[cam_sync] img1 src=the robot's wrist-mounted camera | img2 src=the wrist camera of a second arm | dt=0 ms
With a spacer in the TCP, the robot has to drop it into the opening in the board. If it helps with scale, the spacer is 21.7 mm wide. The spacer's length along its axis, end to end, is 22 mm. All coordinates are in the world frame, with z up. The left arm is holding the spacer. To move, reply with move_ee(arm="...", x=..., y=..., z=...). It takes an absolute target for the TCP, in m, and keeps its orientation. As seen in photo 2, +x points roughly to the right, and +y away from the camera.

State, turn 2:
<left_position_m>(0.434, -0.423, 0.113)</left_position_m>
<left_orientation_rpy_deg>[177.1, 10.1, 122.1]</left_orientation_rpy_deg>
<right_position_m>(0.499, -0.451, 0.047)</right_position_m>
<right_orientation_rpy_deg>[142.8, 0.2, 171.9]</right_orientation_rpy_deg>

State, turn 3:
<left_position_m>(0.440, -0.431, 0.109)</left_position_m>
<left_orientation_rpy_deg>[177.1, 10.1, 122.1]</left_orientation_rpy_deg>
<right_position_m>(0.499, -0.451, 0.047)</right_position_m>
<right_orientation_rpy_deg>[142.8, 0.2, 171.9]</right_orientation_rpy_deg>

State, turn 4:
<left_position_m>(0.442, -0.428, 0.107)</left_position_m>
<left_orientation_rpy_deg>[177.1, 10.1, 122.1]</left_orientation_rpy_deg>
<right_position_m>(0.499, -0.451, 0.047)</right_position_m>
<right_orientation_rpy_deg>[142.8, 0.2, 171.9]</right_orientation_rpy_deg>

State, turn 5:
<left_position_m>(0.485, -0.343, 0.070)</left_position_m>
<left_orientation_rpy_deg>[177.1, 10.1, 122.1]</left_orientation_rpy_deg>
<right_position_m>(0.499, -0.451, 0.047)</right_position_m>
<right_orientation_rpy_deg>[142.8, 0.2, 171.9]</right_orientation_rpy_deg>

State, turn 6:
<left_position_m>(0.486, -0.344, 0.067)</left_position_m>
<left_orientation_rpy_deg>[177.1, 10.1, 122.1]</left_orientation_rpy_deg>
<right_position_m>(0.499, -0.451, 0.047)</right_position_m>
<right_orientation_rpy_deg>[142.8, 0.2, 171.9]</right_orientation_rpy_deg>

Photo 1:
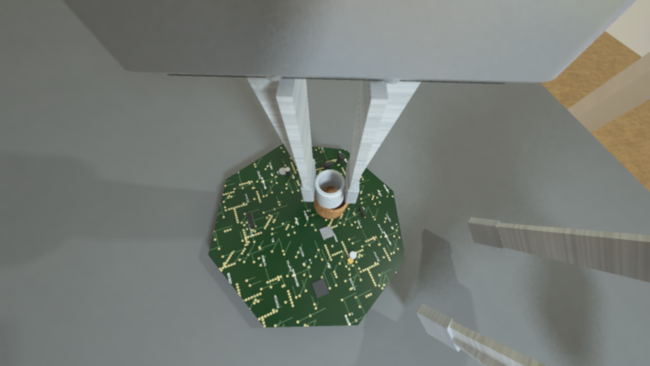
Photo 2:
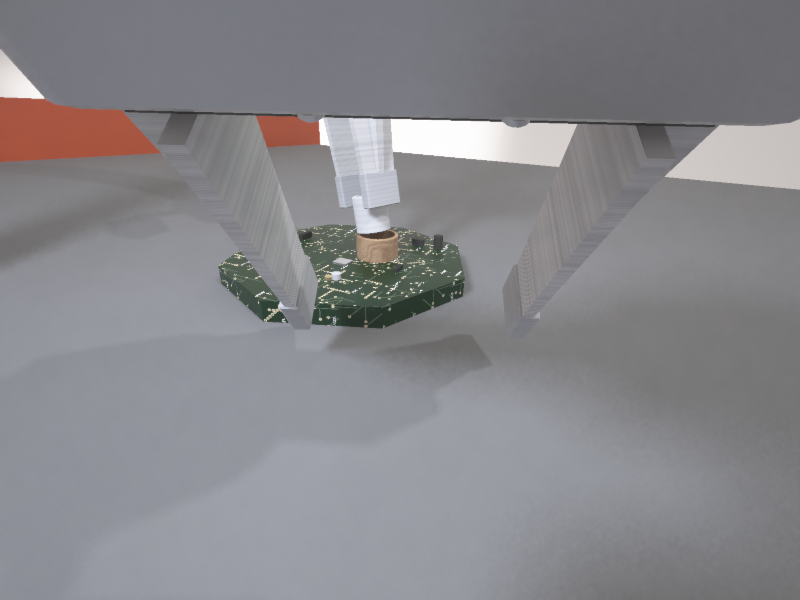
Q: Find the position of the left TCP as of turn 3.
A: (0.440, -0.431, 0.109)

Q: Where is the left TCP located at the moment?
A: (0.486, -0.344, 0.067)
